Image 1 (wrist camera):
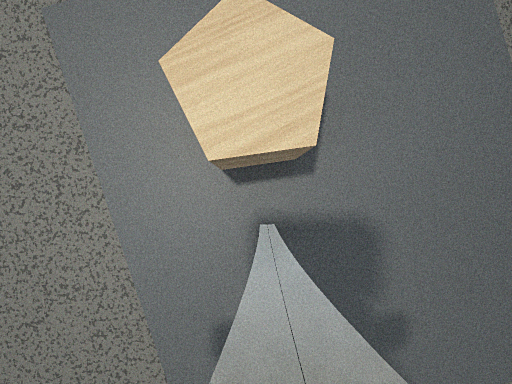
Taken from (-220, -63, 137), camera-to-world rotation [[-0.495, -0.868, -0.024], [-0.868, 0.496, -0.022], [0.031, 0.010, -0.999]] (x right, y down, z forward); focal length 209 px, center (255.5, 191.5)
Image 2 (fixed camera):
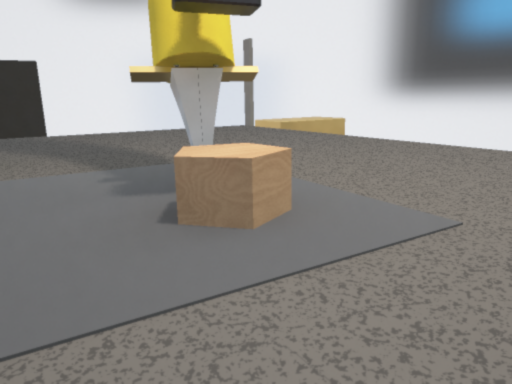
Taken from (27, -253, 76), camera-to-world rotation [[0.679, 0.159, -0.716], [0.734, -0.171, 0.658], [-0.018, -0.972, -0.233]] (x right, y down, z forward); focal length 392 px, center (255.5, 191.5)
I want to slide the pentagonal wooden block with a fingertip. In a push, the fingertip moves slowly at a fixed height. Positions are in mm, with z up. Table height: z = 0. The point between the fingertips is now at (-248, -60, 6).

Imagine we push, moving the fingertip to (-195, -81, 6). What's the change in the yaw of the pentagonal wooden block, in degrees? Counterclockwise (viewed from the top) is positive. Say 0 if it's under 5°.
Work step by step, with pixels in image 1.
The push goes from (267, 232) to (255, 141).
In image 1, it goes mostly up.
The center of mass is at (251, 99). Projected to the push's height, it's at (251, 109).
The push's line passes through the center of mass.
Pushing up, through the center of mass, slides it with almost no turn.
Answer: 0
